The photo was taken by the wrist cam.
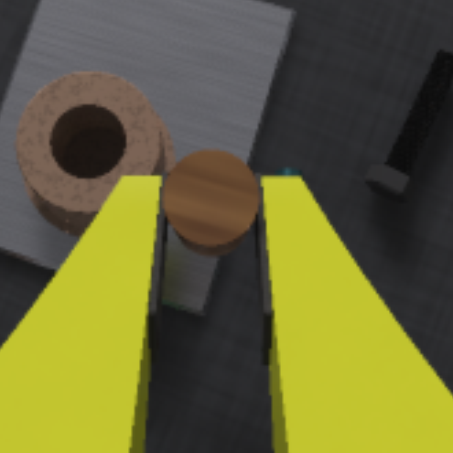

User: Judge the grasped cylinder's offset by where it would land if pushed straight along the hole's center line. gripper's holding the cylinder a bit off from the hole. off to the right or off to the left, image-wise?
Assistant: to the right
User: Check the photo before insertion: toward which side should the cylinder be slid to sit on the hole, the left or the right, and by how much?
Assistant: The left, 23.7 mm
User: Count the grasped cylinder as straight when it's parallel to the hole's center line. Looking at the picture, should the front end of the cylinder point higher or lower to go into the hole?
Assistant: lower
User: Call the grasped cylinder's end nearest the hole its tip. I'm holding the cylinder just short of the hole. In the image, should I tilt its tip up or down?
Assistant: Down
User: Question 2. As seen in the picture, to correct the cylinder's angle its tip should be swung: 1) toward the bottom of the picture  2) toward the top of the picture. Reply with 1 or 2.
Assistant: 1
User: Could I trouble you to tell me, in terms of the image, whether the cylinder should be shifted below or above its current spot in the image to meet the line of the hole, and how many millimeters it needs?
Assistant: Above, 15.3 mm
